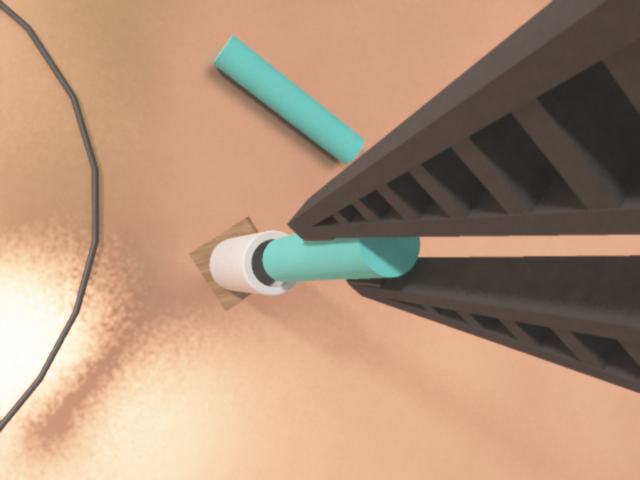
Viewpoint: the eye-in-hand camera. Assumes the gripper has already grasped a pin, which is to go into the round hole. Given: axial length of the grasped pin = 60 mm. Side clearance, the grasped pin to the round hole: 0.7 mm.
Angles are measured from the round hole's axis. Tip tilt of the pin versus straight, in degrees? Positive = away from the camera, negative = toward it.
+2°
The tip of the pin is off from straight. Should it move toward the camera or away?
toward
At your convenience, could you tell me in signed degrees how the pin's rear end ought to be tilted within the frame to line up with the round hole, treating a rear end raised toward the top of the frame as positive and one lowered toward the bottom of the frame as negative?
-2°
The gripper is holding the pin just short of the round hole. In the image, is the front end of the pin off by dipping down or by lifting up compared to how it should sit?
down
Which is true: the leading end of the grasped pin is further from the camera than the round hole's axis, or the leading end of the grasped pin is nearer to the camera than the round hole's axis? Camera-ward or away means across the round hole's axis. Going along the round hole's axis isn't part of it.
Further
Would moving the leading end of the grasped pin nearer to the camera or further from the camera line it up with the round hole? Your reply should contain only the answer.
Nearer
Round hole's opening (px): (274, 262)
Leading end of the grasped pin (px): (284, 259)
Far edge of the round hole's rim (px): (297, 262)
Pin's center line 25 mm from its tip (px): (317, 254)
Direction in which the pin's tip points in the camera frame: [-0.37, 0.08, 0.93]
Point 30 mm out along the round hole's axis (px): (315, 261)
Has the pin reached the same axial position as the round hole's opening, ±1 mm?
No
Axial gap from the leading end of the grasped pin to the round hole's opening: 6.0 mm
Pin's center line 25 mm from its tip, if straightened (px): (320, 258)
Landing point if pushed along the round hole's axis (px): (277, 260)
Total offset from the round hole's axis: 1.1 mm
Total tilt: 3°
